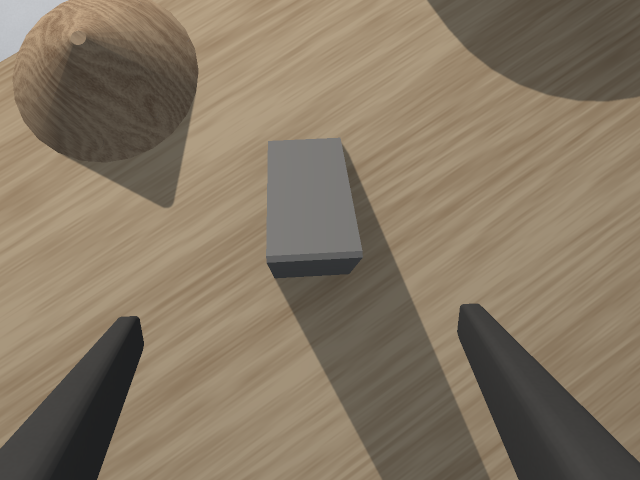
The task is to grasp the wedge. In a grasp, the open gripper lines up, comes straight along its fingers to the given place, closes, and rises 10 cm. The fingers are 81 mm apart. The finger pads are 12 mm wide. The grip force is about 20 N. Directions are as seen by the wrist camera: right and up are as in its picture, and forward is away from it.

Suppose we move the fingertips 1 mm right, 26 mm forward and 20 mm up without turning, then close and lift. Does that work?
Yes.

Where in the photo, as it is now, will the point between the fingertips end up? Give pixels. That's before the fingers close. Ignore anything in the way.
(309, 247)

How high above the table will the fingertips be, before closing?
44 mm

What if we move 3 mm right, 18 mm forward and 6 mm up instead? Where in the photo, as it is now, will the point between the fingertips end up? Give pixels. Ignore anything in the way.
(314, 293)

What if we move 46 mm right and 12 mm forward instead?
(467, 318)

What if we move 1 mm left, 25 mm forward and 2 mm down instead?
(299, 319)

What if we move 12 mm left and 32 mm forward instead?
(268, 309)

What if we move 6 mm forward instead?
(302, 321)

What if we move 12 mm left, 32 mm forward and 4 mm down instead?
(267, 320)

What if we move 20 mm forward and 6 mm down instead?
(304, 334)
